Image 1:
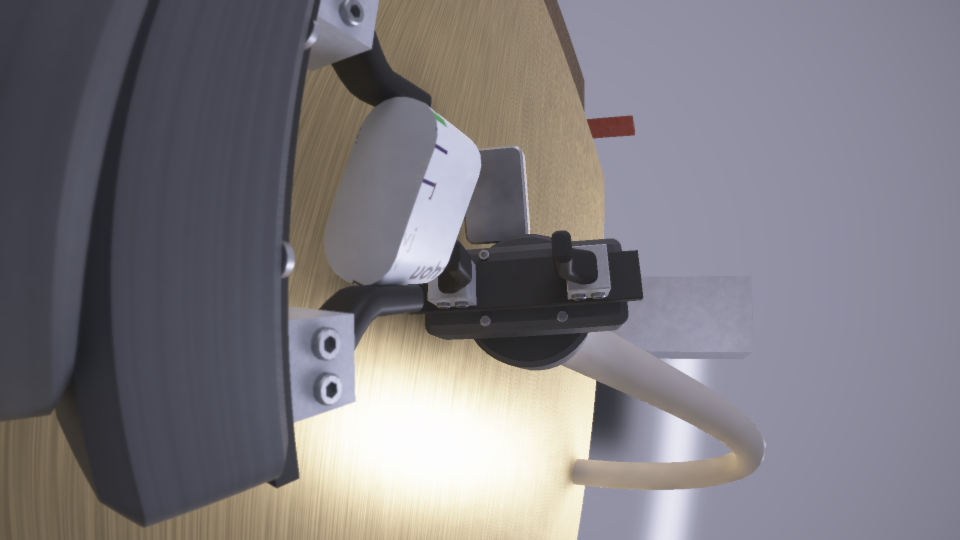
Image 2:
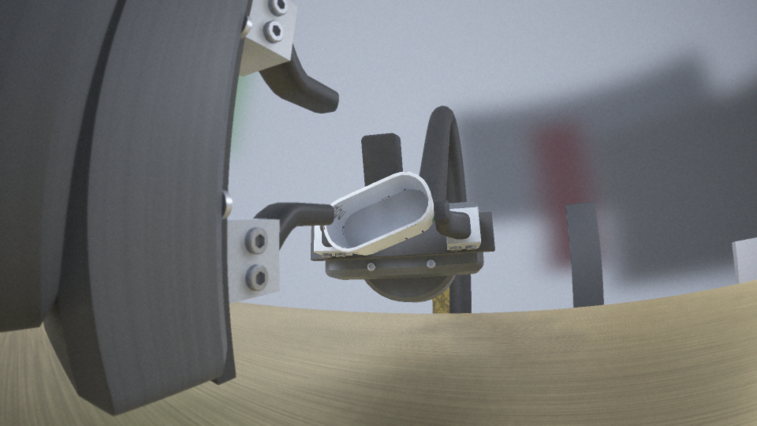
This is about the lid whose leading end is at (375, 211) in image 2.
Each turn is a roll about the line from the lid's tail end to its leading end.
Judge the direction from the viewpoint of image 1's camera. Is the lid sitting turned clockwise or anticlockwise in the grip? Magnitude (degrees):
20° clockwise

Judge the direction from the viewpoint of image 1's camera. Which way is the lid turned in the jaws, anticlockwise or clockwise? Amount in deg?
20° clockwise

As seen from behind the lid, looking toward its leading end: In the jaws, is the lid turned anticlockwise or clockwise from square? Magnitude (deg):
20° clockwise
